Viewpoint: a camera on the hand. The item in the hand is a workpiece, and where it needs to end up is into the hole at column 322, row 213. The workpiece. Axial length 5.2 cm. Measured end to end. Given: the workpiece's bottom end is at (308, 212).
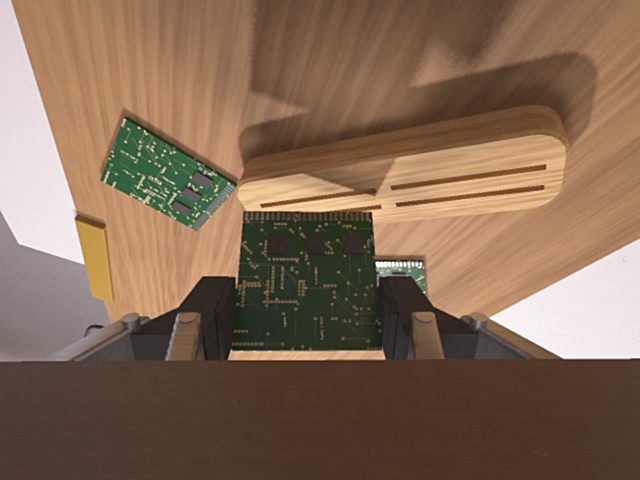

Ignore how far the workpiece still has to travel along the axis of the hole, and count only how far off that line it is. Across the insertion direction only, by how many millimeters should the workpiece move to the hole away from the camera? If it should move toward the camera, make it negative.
+9.4 mm
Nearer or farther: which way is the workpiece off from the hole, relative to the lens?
Nearer
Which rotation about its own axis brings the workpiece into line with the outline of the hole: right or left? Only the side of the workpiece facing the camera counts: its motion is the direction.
left
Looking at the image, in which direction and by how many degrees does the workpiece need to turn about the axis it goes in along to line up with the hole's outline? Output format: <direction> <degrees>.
counterclockwise 23
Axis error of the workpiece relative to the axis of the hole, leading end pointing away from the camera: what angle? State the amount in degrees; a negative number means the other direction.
-11
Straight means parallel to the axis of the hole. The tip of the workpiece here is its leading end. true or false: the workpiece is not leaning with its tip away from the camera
true
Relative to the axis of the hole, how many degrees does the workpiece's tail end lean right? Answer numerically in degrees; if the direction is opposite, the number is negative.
12
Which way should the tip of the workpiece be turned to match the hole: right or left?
Right
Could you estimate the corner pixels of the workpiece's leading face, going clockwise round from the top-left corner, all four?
(244, 210), (370, 211), (370, 213), (245, 212)
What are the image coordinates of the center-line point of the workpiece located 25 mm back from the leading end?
(307, 273)
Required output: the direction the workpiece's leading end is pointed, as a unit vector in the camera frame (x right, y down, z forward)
[-0.01, -0.91, 0.41]
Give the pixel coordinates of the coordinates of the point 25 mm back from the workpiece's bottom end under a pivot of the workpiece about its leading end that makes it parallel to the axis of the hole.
(294, 265)
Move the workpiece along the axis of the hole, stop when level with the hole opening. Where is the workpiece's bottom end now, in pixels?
(312, 195)
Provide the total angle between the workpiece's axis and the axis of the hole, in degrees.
16
